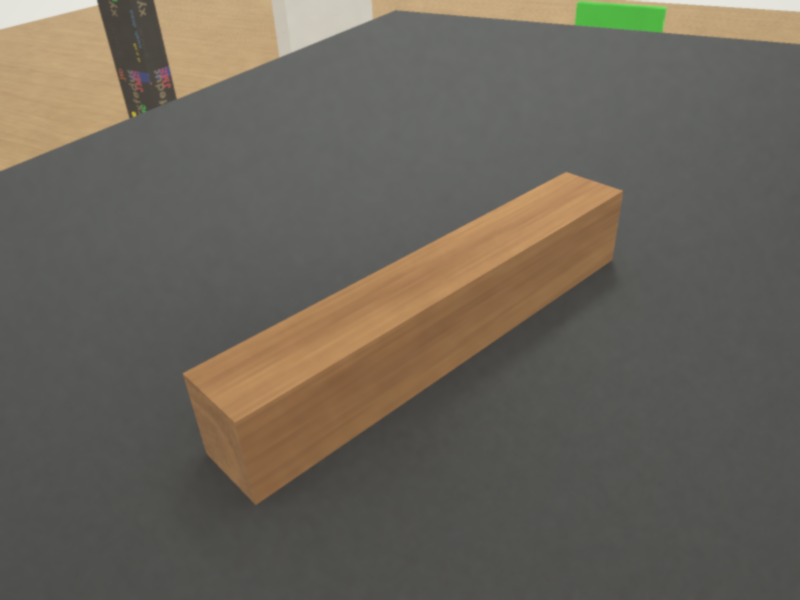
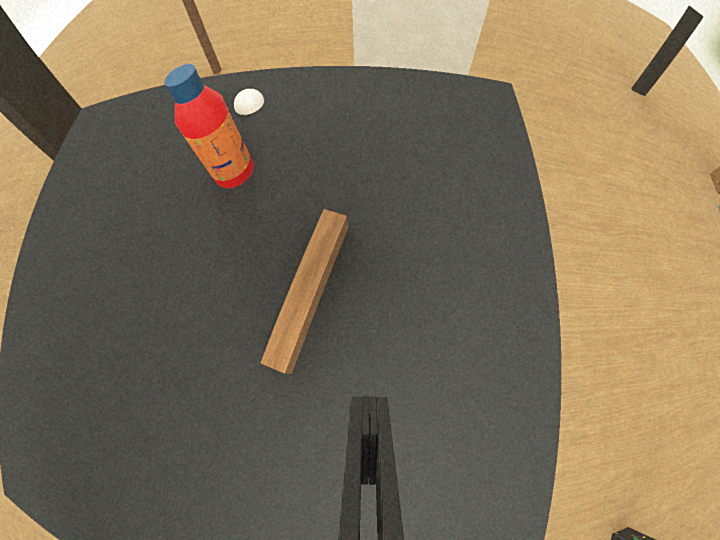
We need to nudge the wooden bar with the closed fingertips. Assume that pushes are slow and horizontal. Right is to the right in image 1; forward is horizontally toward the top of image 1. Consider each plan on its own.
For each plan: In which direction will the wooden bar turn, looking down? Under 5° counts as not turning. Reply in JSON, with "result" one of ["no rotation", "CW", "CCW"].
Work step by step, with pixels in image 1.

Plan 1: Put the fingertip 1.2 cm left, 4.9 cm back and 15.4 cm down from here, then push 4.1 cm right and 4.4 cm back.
Center of mass: [442, 304]
Path: [383, 215] to [524, 281]
Looking along the push, its line passes 2.2 cm left of the center of mass.
Pushing on the left turns it clockwise.
Answer: {"result": "CW"}

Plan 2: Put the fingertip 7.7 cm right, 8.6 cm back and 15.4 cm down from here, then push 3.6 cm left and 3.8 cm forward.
Center of mass: [442, 304]
Path: [683, 261] to [539, 207]
Looking along the push, its line passes 6.1 cm right of the center of mass.
Pushing on the right turns it counterclockwise.
Answer: {"result": "CCW"}

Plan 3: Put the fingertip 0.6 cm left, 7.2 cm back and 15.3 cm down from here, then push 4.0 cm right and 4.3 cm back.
Center of mass: [442, 304]
Path: [399, 243] to [553, 319]
Looking along the push, its line passes 1.0 cm left of the center of mass.
Pushing on the left turns it clockwise.
Answer: {"result": "CW"}
